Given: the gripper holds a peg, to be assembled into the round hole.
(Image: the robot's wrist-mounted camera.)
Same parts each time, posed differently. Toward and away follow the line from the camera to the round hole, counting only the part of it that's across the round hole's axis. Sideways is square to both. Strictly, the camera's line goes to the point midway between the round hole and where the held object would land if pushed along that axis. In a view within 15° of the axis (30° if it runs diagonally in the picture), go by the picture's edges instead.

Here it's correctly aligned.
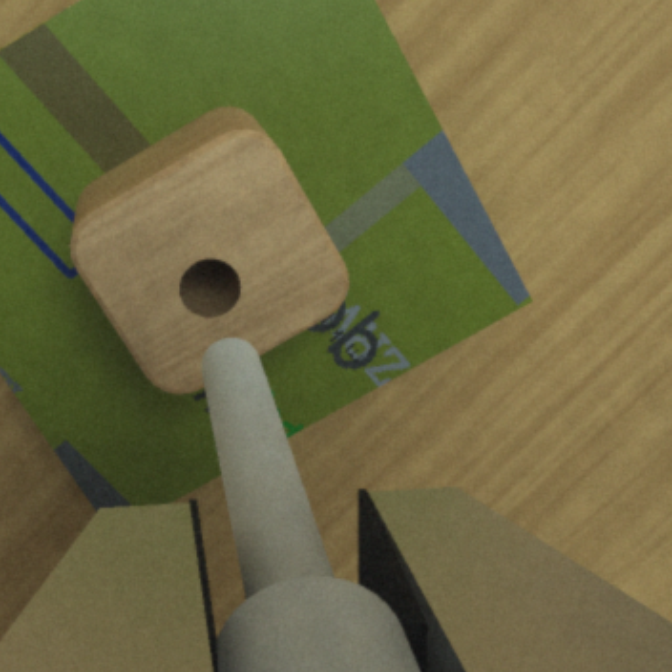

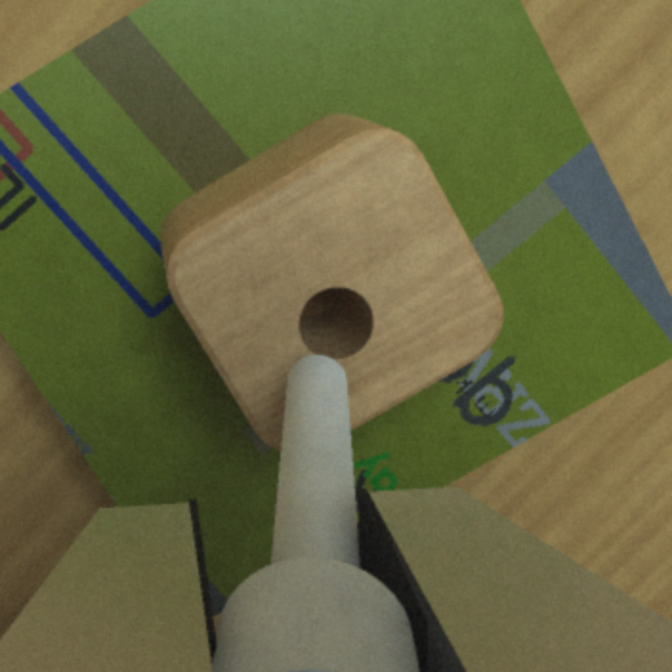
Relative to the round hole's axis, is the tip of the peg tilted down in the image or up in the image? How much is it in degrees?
1° up
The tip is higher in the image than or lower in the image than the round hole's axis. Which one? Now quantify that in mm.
6.4 mm lower
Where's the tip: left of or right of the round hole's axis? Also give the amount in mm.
2.4 mm left
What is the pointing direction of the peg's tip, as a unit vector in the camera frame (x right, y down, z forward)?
[0.14, -0.22, 0.97]

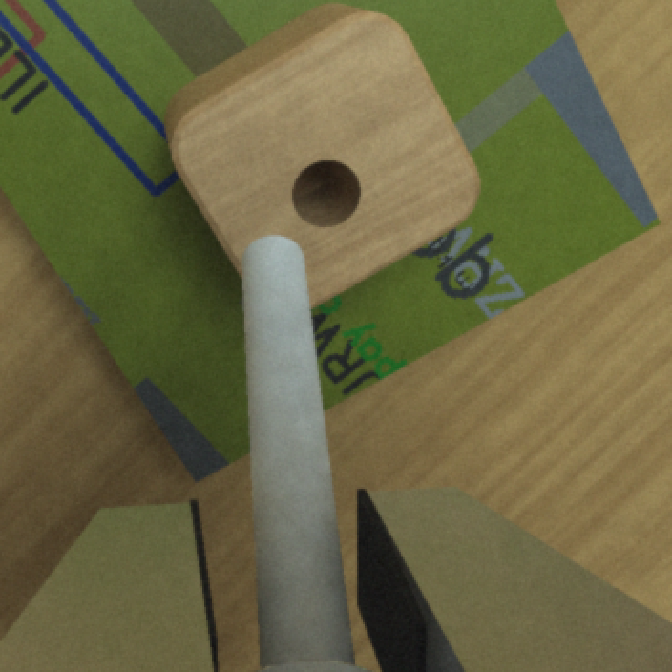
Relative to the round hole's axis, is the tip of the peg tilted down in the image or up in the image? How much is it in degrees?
20° up
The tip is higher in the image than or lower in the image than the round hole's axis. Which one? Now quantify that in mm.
3.1 mm lower
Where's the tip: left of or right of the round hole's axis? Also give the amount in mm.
9.4 mm left
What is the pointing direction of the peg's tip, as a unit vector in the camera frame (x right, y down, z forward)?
[0.03, -0.58, 0.81]

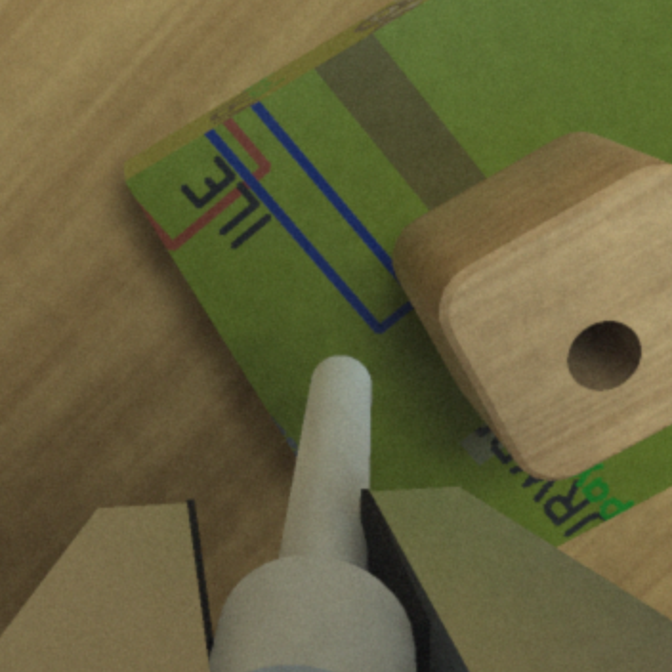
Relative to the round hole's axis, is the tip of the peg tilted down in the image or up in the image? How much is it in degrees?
3° down
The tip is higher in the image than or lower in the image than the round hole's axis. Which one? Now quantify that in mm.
2.5 mm lower
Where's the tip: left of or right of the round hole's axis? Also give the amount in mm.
30.9 mm left
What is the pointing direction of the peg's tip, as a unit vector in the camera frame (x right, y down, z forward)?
[0.19, -0.22, 0.96]

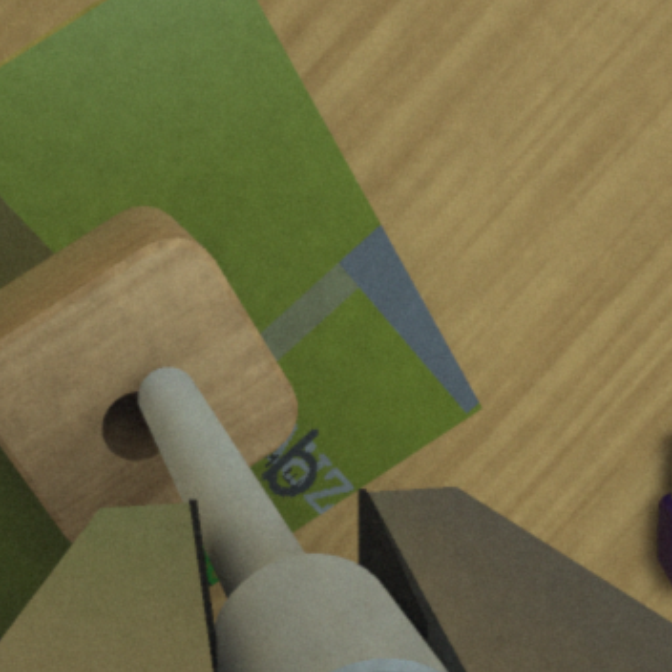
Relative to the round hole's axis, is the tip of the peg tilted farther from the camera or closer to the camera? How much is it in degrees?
2° farther
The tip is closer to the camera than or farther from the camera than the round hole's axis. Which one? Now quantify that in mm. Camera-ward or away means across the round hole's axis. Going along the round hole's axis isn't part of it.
3.2 mm closer
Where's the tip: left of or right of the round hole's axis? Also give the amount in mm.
4.6 mm right
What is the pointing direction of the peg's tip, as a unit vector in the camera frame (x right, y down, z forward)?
[-0.17, -0.19, 0.97]

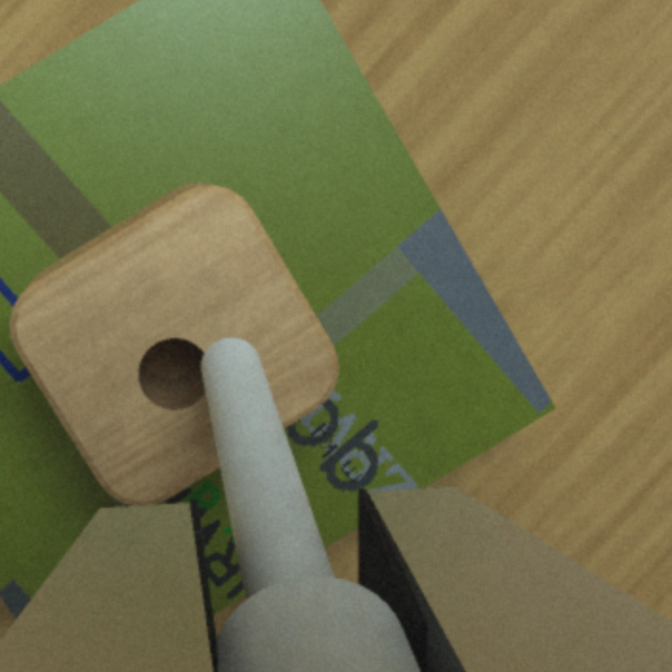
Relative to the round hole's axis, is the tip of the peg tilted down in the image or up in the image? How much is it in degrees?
11° up
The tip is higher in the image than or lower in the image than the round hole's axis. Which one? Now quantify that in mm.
1.9 mm higher
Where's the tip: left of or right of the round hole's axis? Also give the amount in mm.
6.2 mm right
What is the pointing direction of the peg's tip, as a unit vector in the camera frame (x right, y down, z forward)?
[-0.04, -0.28, 0.96]

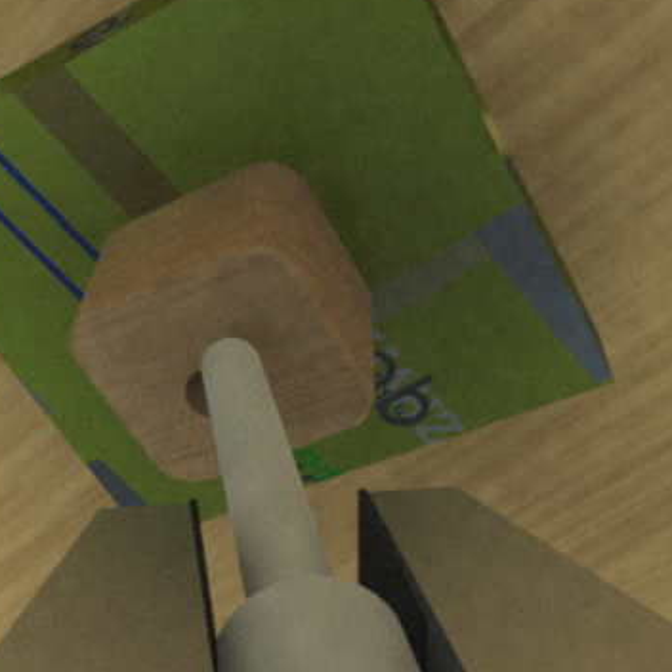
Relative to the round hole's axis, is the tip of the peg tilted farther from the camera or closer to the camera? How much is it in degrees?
17° farther
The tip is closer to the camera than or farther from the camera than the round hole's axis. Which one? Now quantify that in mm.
13.0 mm closer
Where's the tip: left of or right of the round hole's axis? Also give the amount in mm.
0.9 mm right
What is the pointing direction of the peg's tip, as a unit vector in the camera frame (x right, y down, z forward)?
[-0.04, -0.28, 0.96]

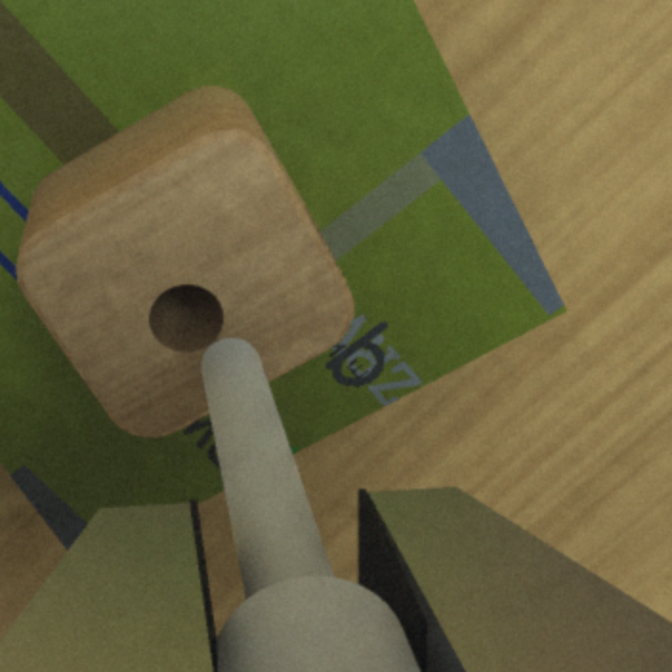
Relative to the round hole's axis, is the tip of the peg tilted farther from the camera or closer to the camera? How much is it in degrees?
5° farther
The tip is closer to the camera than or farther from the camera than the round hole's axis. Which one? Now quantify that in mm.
4.9 mm farther
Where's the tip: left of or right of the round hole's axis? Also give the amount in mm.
4.1 mm right
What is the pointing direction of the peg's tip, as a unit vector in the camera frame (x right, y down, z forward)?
[-0.04, -0.28, 0.96]
